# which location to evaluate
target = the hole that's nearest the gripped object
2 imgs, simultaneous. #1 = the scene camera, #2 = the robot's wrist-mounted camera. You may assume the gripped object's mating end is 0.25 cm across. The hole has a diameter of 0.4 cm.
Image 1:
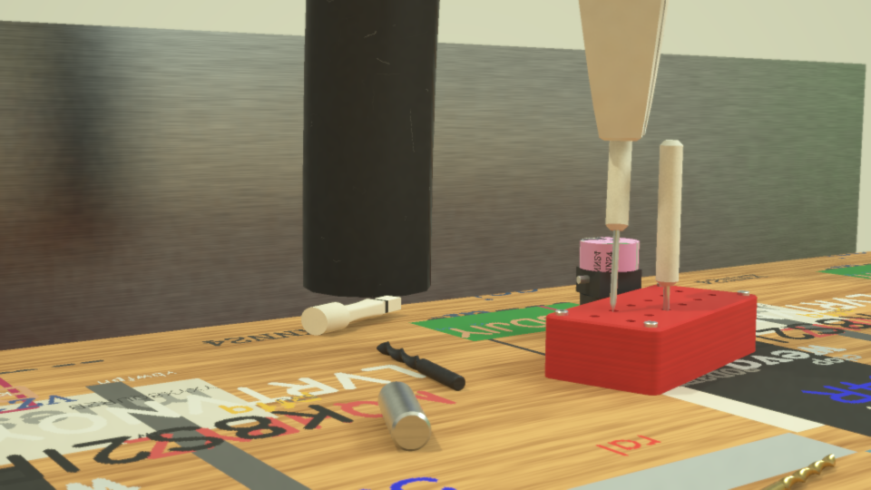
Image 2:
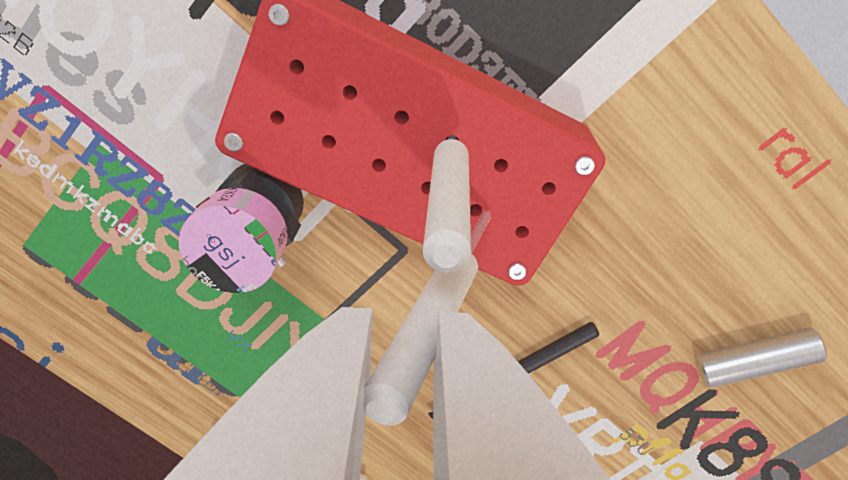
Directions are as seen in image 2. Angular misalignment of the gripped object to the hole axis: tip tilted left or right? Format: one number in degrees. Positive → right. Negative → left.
14
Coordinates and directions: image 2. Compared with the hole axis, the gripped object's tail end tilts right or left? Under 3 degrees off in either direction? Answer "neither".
left
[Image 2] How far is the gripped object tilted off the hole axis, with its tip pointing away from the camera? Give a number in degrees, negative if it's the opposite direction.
2
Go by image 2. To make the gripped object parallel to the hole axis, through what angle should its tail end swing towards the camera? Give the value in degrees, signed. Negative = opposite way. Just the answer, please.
-2
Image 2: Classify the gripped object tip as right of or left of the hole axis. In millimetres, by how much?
3.9 mm right
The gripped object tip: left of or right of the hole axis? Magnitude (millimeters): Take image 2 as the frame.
3.9 mm right
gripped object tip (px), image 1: (612, 311)
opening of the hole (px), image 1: (613, 310)
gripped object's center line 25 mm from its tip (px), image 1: (615, 248)
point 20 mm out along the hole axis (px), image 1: (614, 260)
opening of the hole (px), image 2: (475, 210)
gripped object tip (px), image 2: (489, 211)
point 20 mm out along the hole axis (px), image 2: (476, 241)
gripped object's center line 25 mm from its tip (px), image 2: (468, 248)
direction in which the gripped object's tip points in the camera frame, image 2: [0.29, -0.42, 0.86]
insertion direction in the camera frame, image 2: [0.05, -0.45, 0.89]
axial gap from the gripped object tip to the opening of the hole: 0.2 mm
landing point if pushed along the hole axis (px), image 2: (489, 211)
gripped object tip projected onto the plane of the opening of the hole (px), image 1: (612, 312)
